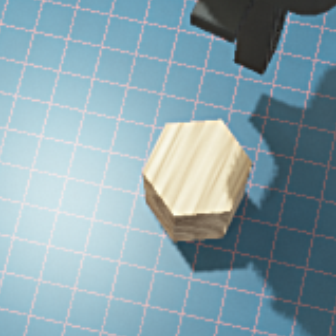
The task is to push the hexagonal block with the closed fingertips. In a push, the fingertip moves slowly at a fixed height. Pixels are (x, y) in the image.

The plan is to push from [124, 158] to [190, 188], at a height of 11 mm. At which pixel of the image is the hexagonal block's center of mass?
[196, 183]

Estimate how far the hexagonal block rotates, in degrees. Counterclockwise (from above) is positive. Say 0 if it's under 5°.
0
